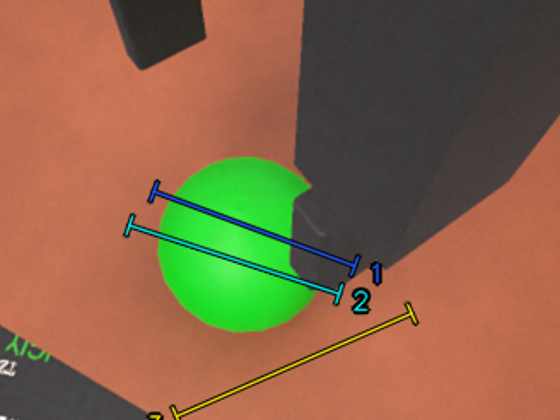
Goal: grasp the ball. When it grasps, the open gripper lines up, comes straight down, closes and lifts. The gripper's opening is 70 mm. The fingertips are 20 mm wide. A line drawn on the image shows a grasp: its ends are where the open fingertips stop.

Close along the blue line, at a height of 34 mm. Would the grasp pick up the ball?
Yes
